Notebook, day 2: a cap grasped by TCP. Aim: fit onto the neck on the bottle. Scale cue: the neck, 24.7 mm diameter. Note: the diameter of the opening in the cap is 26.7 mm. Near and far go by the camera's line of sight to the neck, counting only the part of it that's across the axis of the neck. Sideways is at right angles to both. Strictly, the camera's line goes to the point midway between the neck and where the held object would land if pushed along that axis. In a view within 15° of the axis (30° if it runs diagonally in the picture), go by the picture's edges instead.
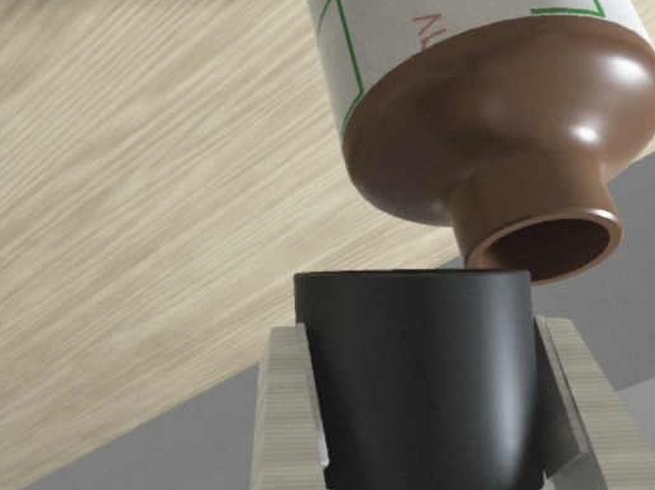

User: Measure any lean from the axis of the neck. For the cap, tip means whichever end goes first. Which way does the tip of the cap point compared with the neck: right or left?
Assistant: Right

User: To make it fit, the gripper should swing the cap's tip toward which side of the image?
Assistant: Left

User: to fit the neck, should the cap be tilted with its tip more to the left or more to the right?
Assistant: left

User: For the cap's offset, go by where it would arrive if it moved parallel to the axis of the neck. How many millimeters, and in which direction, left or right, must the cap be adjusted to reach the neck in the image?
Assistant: 19 mm, right

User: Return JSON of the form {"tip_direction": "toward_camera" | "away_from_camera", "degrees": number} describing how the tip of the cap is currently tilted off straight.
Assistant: {"tip_direction": "toward_camera", "degrees": 28}

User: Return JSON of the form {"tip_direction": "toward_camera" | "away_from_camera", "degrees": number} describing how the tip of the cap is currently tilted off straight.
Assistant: {"tip_direction": "toward_camera", "degrees": 28}

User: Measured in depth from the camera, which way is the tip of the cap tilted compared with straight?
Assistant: Toward the camera

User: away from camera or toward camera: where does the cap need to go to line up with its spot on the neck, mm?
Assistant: away from camera, 32 mm

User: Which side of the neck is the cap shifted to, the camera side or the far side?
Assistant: The camera side, 32 mm.
